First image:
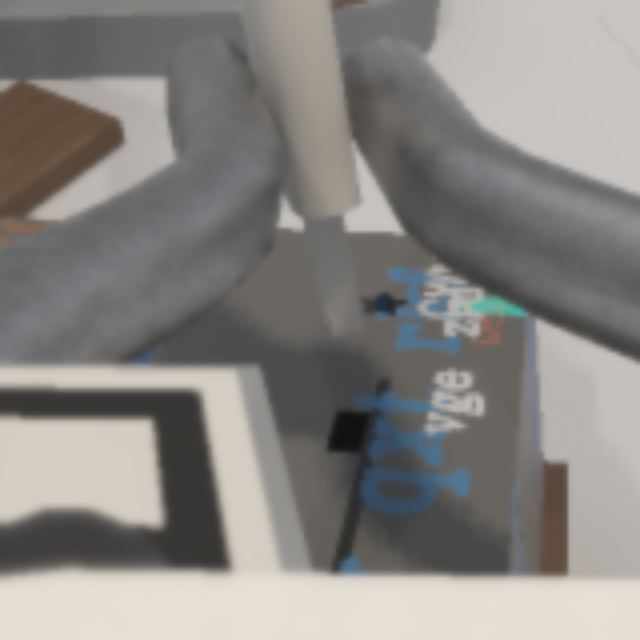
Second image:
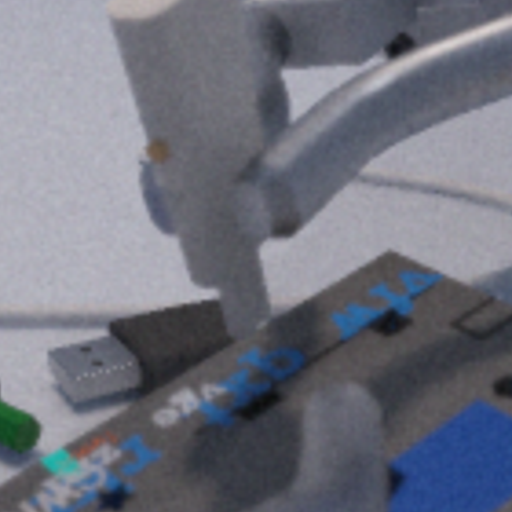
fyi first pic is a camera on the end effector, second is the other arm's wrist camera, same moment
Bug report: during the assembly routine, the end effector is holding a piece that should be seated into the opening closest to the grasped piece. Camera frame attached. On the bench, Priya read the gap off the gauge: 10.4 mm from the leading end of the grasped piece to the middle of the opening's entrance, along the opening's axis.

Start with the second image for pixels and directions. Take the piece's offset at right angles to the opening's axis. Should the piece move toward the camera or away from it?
toward
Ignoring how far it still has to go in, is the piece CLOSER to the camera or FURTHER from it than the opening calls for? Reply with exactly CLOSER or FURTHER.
FURTHER
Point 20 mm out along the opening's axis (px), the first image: (326, 192)
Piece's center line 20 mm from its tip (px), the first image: (293, 62)
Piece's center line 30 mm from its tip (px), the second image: (196, 88)
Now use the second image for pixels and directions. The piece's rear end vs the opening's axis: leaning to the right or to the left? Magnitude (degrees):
0°
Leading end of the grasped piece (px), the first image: (341, 319)
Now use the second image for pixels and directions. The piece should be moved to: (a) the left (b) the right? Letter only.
a
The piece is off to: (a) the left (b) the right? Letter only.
b
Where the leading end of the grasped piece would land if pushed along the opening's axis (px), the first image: (352, 442)
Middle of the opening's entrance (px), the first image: (348, 431)
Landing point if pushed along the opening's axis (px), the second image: (267, 397)
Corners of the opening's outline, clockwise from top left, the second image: (235, 413), (272, 389), (287, 398), (248, 422)
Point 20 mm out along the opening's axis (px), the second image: (226, 257)
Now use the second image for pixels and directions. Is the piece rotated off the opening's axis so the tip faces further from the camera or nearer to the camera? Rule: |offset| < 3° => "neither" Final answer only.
Further
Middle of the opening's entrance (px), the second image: (261, 405)
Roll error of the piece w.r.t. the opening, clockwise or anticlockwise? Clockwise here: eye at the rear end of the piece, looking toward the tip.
Anticlockwise
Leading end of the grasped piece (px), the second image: (250, 324)
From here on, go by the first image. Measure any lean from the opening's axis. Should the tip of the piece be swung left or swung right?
It should be swung left.
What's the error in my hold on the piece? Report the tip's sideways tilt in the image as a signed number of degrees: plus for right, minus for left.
5°
